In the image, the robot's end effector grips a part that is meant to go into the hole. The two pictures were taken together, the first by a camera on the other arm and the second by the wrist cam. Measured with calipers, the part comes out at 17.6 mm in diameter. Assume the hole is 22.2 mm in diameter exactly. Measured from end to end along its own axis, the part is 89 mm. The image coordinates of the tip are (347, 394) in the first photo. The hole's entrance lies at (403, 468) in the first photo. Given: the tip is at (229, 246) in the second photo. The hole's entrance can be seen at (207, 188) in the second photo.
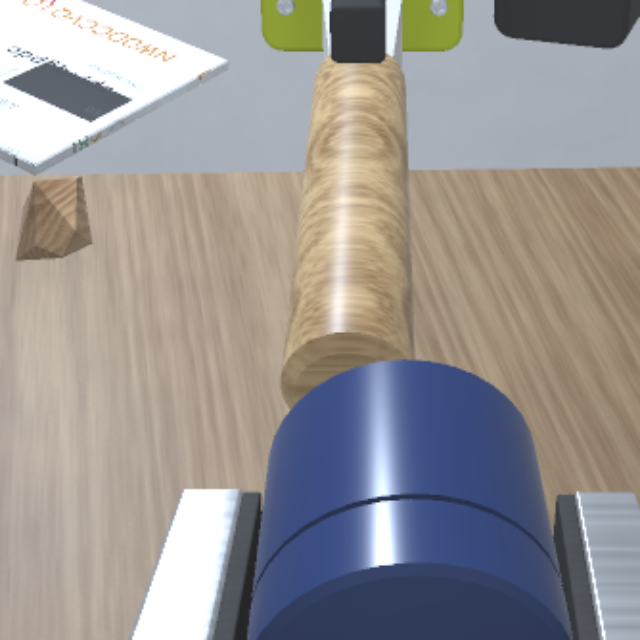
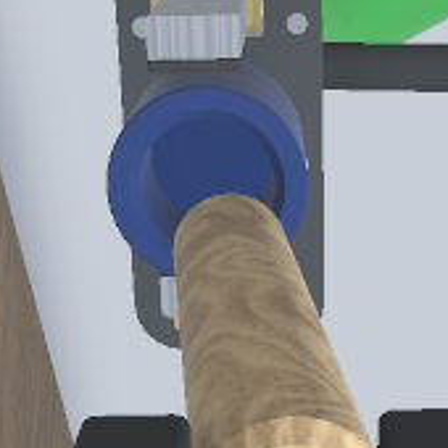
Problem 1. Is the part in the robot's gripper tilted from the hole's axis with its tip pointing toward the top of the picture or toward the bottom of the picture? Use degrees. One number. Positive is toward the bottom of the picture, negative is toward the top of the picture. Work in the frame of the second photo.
0.8
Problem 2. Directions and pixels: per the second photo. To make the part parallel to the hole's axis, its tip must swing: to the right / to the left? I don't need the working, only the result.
right
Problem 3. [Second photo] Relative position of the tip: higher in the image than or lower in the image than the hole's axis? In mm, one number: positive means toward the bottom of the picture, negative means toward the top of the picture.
6.8
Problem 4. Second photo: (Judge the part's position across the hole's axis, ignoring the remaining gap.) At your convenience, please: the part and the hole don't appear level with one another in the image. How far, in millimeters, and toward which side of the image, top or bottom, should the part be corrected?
Toward the top, 6.8 mm
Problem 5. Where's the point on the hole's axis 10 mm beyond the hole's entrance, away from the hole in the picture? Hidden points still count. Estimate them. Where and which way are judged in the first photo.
(401, 418)
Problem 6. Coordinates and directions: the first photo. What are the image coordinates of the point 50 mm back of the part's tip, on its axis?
(356, 188)
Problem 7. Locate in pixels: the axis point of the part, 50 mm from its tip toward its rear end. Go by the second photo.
(256, 359)
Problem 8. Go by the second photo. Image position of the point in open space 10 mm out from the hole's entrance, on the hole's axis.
(203, 203)
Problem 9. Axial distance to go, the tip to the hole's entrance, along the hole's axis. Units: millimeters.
10.3 mm
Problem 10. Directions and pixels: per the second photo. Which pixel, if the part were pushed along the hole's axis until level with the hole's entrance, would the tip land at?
(231, 228)
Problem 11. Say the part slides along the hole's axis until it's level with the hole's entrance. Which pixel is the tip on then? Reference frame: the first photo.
(346, 445)
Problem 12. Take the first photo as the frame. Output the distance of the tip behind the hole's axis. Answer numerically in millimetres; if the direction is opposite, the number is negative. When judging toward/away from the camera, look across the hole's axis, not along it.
-3.7
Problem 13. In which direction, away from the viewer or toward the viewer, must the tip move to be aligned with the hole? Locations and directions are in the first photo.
away
